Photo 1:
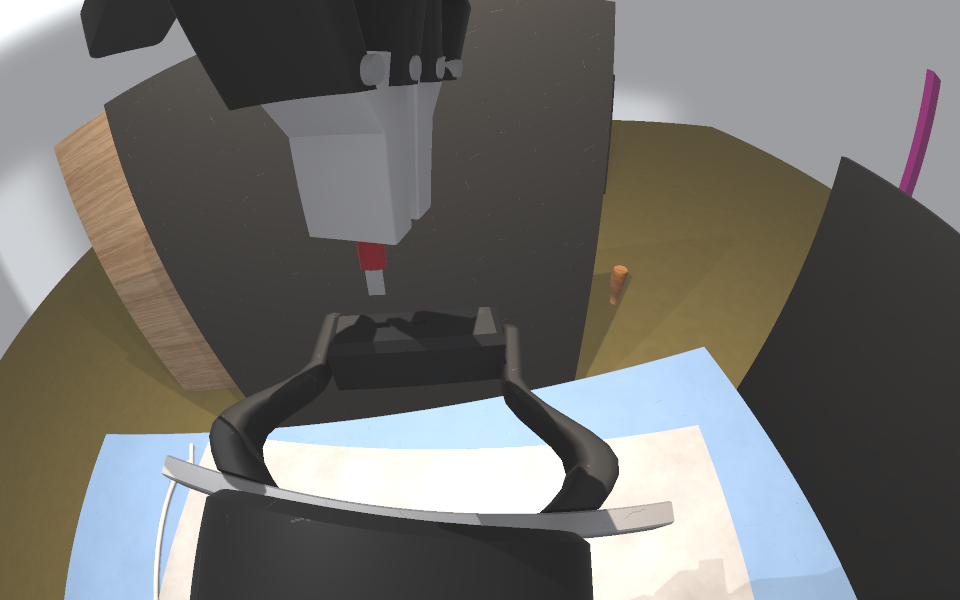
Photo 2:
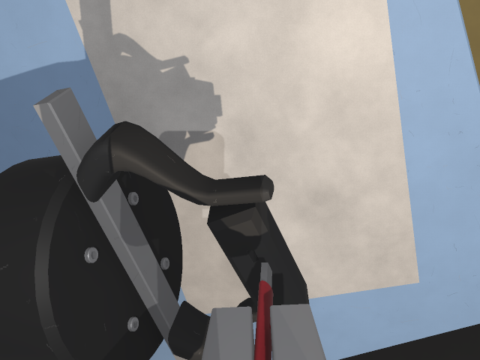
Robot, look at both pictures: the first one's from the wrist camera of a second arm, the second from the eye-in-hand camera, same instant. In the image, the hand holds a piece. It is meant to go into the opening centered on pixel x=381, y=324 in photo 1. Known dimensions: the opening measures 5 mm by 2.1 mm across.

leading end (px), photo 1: [377, 293]
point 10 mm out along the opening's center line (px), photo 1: [377, 294]
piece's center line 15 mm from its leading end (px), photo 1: [370, 244]
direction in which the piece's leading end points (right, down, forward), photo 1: [-0.07, 0.76, 0.65]
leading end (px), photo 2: [267, 267]
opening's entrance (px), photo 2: [253, 256]
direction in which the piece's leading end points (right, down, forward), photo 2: [0.08, -0.52, 0.85]
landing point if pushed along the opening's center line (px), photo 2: [266, 250]
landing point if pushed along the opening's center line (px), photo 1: [380, 314]
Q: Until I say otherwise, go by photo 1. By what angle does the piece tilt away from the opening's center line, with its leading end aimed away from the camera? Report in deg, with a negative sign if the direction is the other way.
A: 3.0
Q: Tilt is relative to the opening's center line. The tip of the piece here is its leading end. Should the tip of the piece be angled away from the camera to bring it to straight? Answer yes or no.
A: no
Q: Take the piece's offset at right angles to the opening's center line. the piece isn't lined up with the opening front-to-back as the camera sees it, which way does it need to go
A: forward, toward the camera
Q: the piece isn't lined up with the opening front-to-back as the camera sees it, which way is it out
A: back, away from the camera
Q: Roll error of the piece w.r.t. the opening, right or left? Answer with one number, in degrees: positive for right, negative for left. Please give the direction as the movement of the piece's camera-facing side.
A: -2.0
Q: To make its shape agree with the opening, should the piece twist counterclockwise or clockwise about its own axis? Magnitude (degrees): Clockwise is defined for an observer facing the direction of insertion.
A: counterclockwise, 2.0 degrees
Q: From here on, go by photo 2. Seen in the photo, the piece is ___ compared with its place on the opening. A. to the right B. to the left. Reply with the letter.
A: A
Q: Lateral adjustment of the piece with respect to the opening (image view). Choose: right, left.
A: Left
